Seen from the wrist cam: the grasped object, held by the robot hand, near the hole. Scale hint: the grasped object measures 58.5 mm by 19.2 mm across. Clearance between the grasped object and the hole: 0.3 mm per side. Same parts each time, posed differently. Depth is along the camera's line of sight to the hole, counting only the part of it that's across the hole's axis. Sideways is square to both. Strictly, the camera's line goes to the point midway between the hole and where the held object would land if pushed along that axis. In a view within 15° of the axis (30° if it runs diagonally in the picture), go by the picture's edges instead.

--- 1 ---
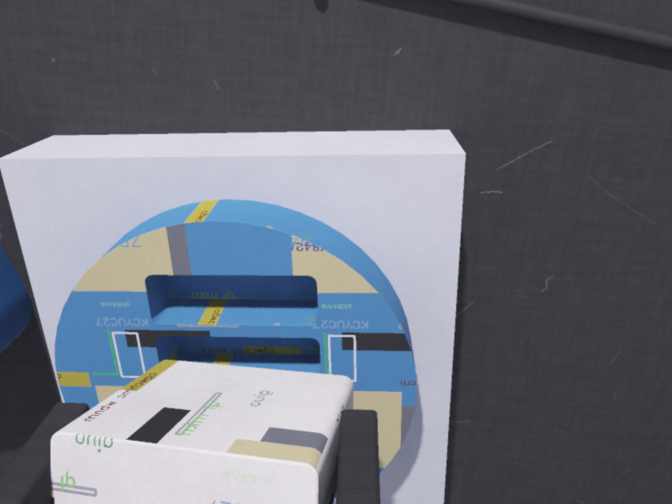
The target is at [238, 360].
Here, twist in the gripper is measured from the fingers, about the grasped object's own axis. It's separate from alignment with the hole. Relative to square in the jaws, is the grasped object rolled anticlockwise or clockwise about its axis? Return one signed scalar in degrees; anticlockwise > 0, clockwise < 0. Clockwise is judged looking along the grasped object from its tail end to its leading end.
-1
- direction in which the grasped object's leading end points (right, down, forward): [0.20, -0.01, 0.98]
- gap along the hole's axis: 33 mm

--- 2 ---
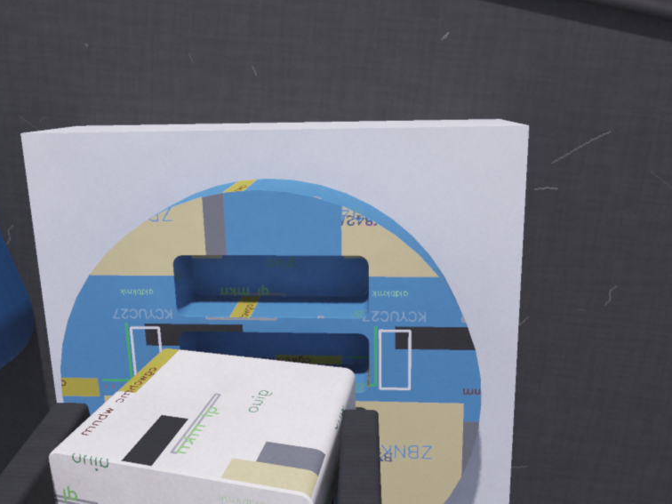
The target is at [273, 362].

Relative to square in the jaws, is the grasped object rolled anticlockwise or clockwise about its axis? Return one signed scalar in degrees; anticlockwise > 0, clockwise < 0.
0
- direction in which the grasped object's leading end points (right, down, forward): [0.23, -0.19, 0.95]
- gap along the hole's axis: 13 mm

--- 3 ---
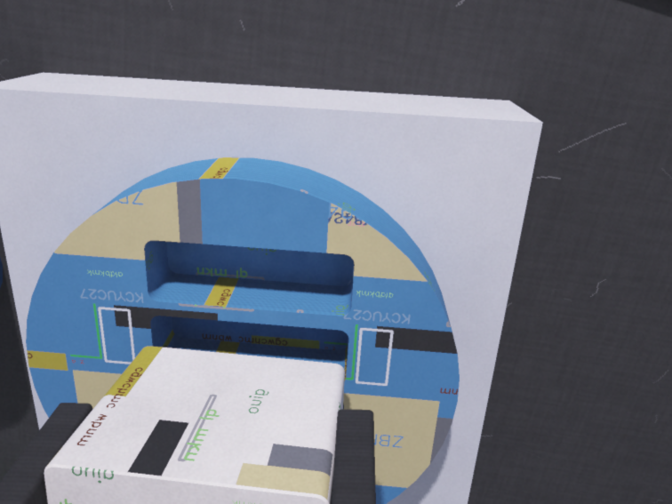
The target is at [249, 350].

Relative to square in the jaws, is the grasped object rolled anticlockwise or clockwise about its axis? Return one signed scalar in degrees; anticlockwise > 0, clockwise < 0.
-4
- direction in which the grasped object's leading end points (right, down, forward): [0.10, -0.24, 0.96]
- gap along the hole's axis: 9 mm

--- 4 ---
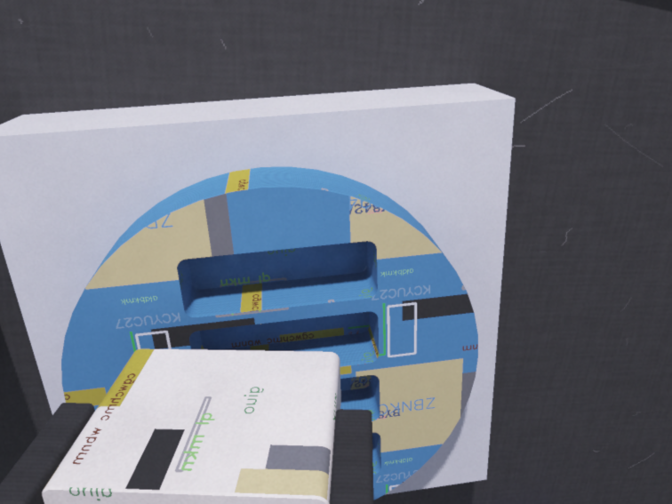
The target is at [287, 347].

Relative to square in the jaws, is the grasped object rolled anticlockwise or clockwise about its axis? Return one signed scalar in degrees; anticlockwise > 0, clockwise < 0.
0
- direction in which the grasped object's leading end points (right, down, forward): [0.06, -0.34, 0.94]
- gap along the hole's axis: 15 mm

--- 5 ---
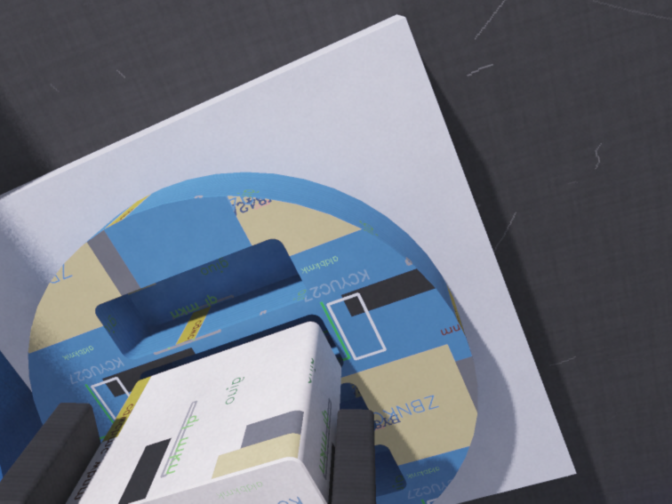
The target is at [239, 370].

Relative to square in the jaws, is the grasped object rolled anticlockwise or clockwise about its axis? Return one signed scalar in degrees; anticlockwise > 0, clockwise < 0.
22
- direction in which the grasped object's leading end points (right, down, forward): [0.05, -0.34, 0.94]
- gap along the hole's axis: 3 mm

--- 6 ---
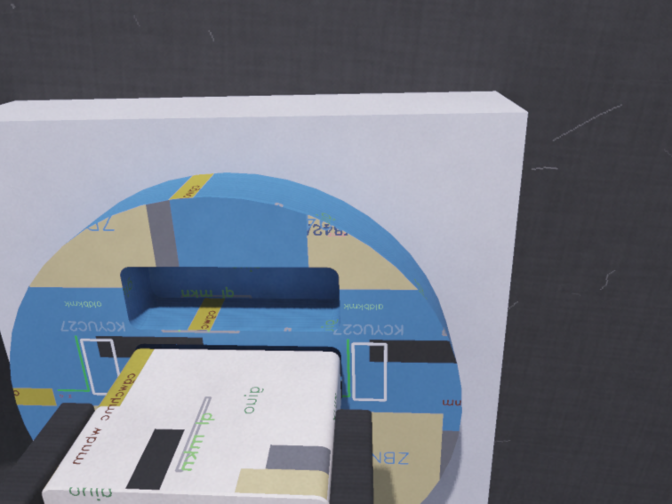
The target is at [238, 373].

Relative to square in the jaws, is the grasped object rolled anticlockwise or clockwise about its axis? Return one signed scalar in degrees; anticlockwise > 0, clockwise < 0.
0
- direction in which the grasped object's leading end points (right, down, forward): [0.06, -0.34, 0.94]
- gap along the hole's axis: 1 mm

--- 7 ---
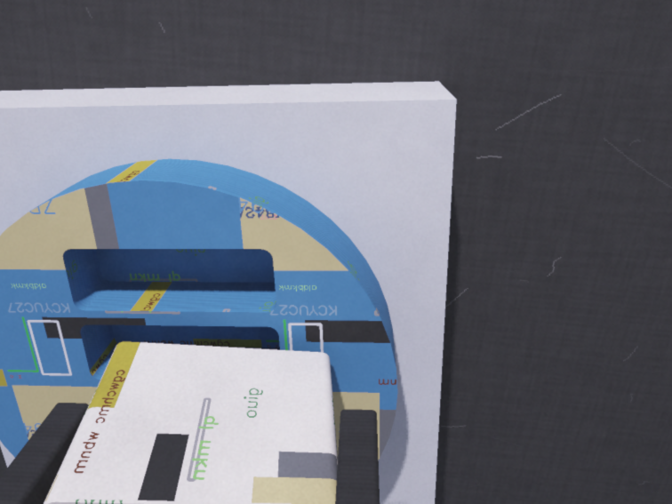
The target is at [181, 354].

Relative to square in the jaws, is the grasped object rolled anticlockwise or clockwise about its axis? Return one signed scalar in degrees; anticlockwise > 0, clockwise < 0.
-9
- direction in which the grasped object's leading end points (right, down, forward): [-0.06, -0.42, 0.91]
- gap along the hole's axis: 6 mm

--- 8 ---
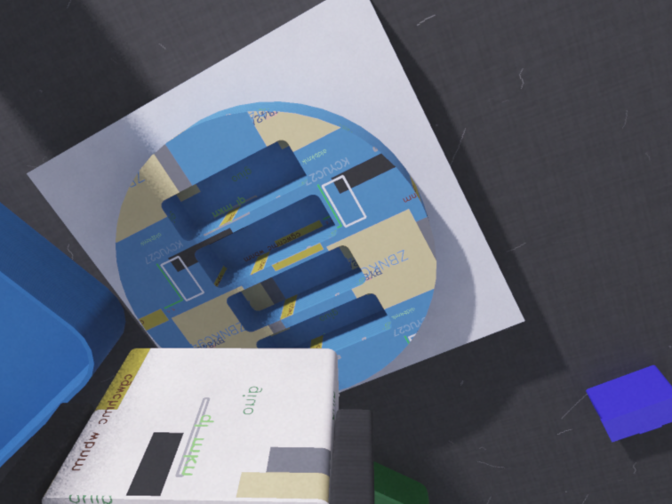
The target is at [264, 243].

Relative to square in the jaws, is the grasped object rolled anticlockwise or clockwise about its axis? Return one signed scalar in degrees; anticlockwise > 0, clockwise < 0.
0
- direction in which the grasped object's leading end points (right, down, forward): [0.04, -0.38, 0.92]
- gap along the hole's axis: 68 mm
